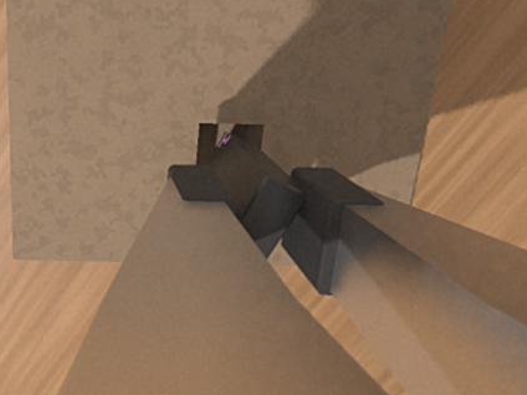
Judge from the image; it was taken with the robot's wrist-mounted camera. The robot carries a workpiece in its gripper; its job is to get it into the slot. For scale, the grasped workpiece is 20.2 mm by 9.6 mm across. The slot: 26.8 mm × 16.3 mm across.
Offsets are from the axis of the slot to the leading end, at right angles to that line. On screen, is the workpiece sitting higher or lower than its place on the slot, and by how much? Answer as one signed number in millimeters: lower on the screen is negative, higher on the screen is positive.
+1 mm

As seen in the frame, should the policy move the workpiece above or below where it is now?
Below

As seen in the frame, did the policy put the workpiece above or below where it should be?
Above

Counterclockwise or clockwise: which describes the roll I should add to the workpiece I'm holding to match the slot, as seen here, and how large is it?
Counterclockwise, 25°.

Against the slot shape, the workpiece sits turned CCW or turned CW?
CW

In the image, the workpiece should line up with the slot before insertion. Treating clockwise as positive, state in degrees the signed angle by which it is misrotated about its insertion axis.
+25°

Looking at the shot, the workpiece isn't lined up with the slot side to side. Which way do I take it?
Right

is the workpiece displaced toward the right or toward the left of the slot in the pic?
toward the left

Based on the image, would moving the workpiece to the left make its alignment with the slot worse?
Yes

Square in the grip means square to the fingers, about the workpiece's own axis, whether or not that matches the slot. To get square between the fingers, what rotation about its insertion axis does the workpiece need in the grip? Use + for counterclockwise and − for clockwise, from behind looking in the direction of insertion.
25°

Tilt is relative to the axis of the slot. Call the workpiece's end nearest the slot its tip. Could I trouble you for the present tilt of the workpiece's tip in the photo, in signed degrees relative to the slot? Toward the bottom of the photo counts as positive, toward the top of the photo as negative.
-2°

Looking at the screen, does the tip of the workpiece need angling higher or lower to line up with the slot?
Lower
